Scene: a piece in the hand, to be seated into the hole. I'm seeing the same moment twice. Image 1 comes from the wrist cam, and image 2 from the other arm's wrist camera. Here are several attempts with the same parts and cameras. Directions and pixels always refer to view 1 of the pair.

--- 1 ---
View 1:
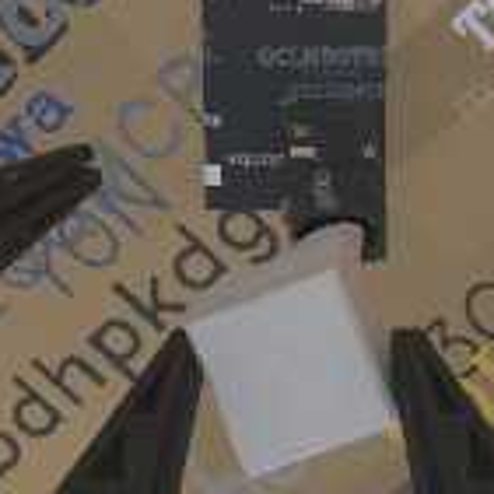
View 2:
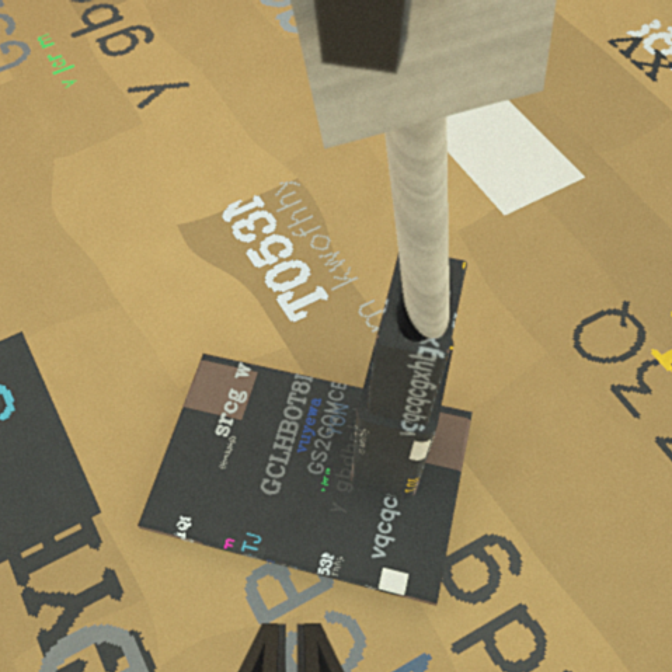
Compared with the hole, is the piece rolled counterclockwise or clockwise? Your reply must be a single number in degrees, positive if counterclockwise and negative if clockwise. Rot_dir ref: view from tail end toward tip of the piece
23
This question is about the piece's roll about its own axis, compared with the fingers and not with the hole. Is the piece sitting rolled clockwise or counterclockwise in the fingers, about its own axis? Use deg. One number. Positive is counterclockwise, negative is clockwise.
23
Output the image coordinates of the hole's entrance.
x=337, y=235
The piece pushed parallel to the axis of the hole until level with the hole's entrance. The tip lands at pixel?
x=328, y=237

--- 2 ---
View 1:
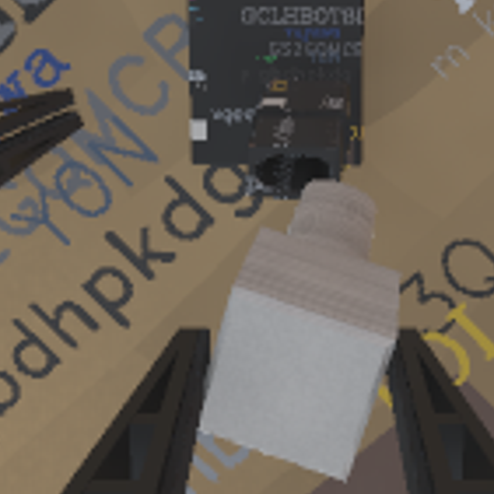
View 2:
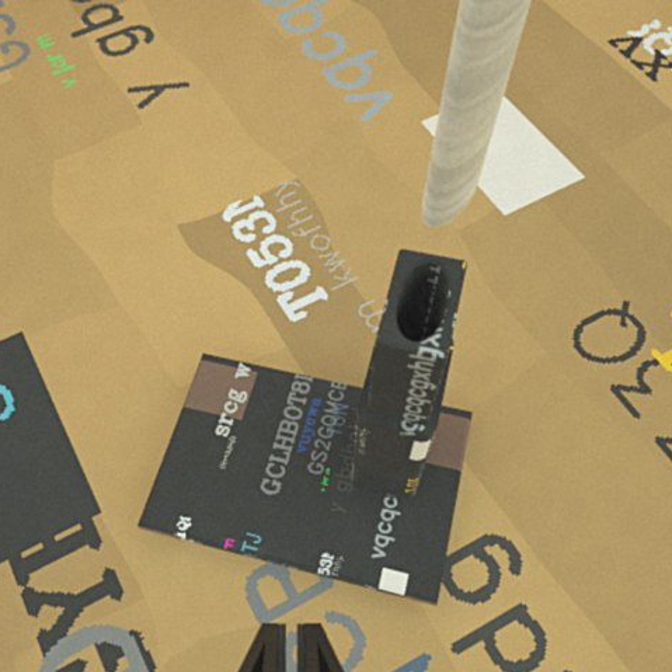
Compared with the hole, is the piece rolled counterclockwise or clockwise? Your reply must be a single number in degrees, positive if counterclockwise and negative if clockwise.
-17
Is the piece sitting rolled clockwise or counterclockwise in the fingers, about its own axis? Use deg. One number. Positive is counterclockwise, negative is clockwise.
-16
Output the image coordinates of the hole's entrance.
x=293, y=173
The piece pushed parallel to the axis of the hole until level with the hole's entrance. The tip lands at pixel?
x=341, y=176

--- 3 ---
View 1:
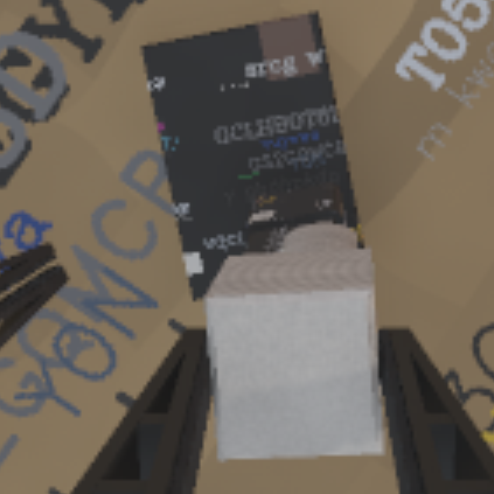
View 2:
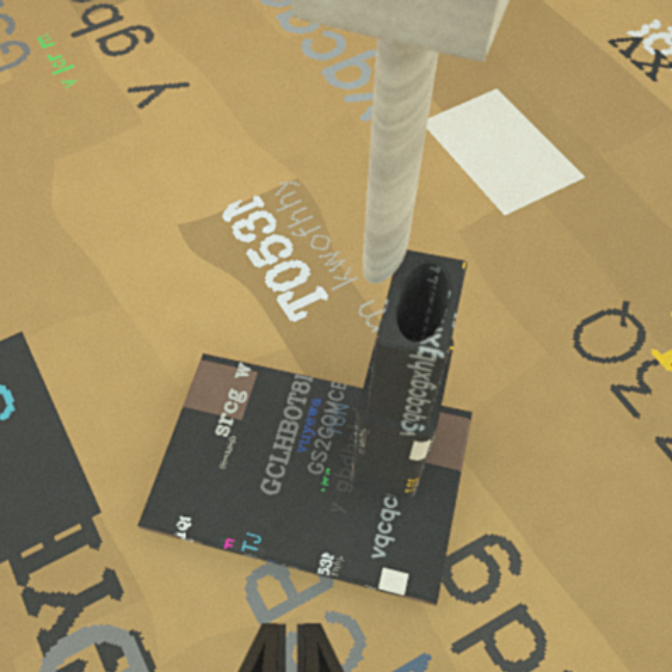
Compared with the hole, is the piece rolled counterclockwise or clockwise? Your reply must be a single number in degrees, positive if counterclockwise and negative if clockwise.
-7
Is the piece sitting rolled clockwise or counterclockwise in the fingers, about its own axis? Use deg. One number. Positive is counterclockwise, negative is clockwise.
4
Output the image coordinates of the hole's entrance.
x=292, y=282
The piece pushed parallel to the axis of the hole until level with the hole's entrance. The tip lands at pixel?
x=321, y=237

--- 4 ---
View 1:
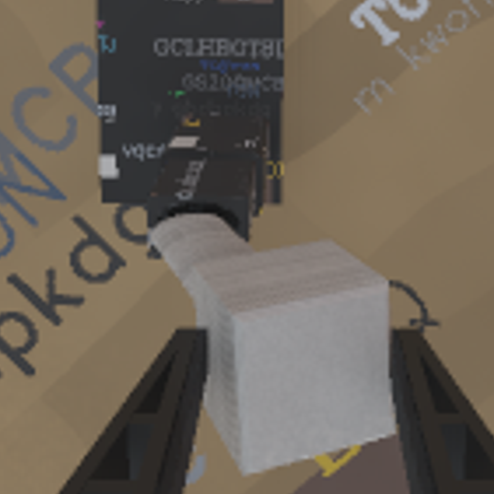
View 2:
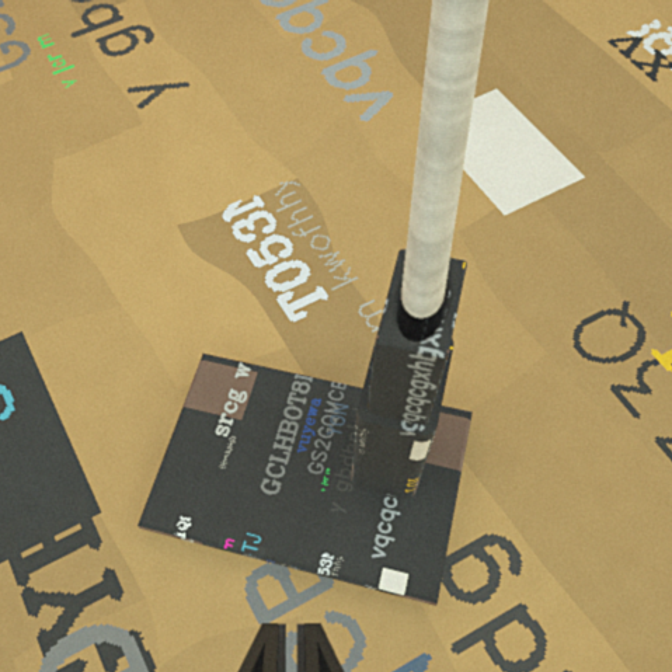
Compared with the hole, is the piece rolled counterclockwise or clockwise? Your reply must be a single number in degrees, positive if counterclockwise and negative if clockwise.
4
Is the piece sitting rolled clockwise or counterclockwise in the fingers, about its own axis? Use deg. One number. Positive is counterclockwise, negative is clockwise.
4
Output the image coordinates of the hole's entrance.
x=197, y=224
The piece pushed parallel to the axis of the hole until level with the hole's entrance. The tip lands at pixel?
x=190, y=223

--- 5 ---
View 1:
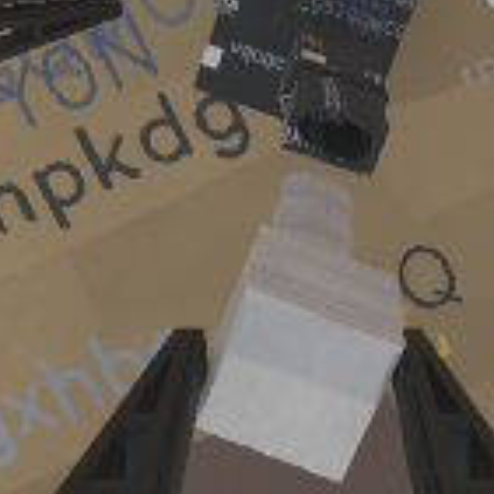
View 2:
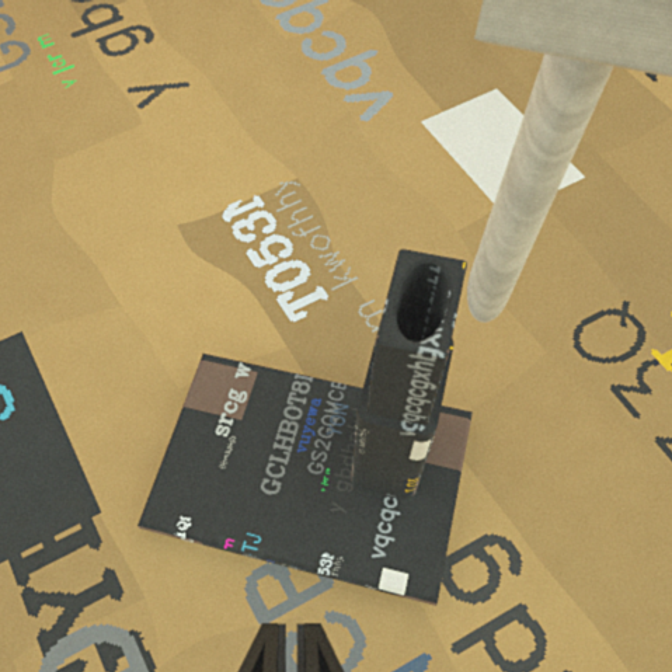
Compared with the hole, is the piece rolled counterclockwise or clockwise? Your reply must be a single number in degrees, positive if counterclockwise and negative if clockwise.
-2
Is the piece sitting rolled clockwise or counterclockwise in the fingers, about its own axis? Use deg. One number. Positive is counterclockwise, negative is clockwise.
-22
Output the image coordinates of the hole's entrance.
x=334, y=137
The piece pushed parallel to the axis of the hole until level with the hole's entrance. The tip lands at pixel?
x=317, y=178
